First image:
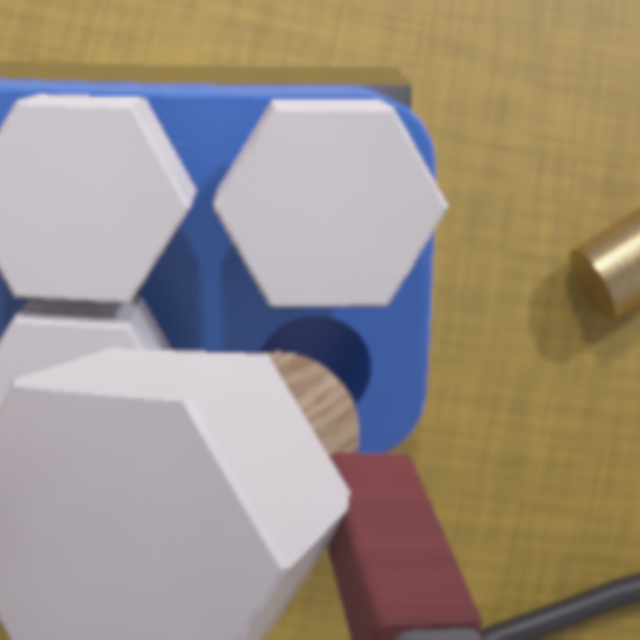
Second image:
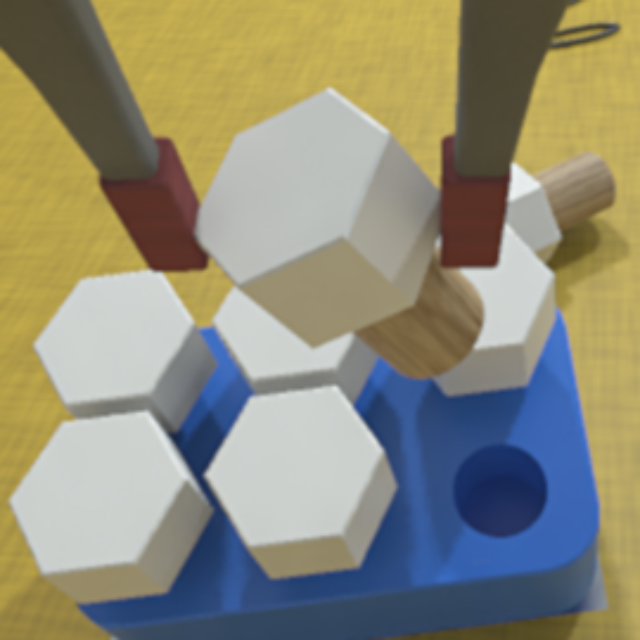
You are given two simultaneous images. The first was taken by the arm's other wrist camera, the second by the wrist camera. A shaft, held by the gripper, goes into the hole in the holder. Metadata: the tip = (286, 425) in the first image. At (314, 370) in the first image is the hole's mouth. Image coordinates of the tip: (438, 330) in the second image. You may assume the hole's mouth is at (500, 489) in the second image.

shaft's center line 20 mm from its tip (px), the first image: (222, 469)
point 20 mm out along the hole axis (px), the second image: (494, 452)
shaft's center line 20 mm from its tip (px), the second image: (379, 273)
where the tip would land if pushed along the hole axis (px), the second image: (463, 451)
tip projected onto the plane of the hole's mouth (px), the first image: (277, 319)
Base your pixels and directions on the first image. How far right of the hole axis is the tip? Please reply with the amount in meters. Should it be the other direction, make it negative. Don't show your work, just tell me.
-0.005
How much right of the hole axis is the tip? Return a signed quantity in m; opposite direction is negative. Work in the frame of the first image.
-0.005
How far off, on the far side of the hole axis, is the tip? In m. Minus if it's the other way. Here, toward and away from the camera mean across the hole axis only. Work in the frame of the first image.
-0.010
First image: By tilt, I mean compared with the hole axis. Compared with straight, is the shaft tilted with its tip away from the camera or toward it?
It's tilted with its tip away from the camera.
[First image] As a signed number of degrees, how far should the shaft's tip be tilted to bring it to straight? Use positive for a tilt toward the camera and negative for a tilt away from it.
+8°
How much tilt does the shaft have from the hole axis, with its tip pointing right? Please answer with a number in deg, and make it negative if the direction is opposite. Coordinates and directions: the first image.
21
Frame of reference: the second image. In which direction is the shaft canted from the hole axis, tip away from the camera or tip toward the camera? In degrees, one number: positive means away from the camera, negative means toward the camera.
-6
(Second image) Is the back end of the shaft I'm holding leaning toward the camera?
No.
